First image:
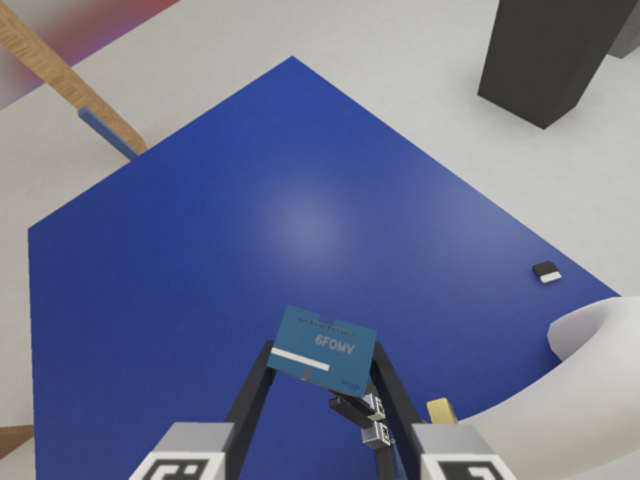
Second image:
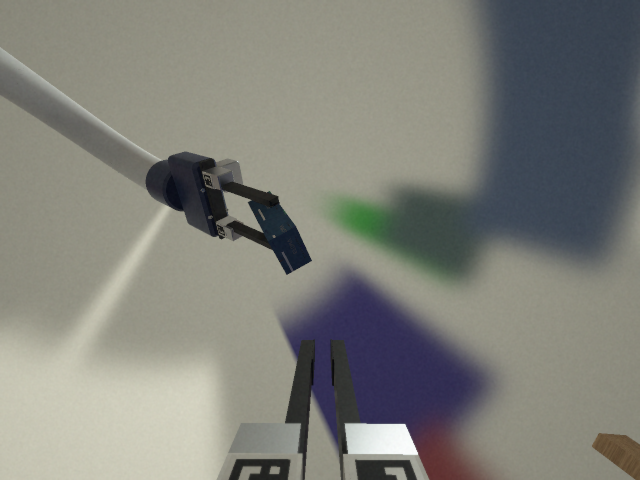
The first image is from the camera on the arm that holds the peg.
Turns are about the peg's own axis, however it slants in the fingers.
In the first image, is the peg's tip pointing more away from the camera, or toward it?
Away
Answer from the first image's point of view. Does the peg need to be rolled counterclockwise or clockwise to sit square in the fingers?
Counterclockwise
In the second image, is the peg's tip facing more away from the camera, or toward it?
Toward
